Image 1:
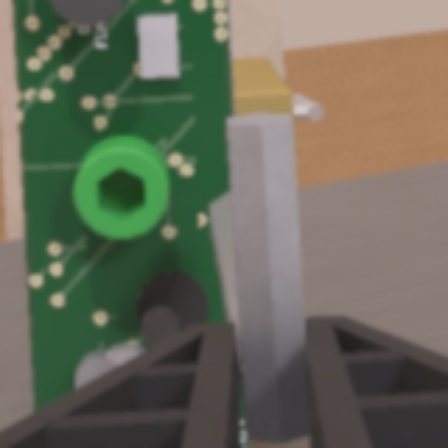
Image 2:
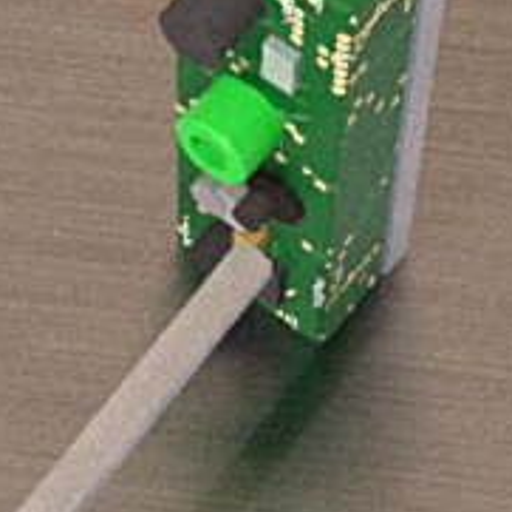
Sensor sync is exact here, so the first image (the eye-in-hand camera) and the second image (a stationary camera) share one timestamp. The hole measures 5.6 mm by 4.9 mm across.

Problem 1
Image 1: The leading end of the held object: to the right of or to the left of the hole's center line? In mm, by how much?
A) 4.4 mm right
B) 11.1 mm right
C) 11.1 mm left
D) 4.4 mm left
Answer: B
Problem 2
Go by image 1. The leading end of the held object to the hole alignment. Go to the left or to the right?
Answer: Left
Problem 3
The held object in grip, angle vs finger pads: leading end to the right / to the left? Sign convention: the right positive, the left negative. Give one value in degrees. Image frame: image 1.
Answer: -3
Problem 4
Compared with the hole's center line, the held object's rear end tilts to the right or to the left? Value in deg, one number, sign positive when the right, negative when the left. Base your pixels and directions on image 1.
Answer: 2
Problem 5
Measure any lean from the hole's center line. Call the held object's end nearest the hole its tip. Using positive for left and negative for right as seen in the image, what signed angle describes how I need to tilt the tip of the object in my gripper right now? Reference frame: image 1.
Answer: -2°
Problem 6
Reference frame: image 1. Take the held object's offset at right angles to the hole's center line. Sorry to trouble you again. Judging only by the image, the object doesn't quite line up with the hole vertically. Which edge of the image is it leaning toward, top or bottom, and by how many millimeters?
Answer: Bottom, 1.1 mm
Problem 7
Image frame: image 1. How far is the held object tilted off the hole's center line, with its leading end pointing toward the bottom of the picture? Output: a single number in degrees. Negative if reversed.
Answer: -1
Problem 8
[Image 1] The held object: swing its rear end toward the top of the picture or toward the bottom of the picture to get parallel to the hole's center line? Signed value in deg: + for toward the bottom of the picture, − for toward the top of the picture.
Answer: -1
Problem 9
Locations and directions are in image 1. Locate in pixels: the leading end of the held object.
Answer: (231, 215)
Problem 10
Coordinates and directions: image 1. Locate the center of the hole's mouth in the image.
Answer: (121, 194)
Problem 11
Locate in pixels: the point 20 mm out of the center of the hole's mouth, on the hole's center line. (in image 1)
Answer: (113, 237)
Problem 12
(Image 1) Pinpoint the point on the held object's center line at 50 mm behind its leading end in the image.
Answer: (270, 371)
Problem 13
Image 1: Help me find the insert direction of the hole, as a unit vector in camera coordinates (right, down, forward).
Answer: [-0.04, -0.05, 1.00]
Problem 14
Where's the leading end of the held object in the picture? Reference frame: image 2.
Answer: (256, 255)
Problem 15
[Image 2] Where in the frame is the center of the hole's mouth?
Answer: (208, 153)
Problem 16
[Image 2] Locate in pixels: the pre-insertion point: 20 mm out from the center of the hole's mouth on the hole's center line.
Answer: (89, 285)
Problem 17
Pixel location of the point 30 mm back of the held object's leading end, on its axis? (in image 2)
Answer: (80, 474)
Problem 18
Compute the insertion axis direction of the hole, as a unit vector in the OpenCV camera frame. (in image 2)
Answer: [0.62, -0.64, 0.45]
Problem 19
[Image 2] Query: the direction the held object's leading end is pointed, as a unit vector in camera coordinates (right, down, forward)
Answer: [0.60, -0.66, 0.45]
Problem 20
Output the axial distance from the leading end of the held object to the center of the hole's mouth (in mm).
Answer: 5.8 mm
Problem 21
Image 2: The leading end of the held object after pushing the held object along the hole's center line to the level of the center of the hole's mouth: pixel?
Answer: (289, 217)
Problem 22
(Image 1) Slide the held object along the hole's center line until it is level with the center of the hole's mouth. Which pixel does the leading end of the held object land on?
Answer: (230, 203)
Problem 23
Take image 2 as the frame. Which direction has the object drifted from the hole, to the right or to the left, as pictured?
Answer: It has drifted to the right.
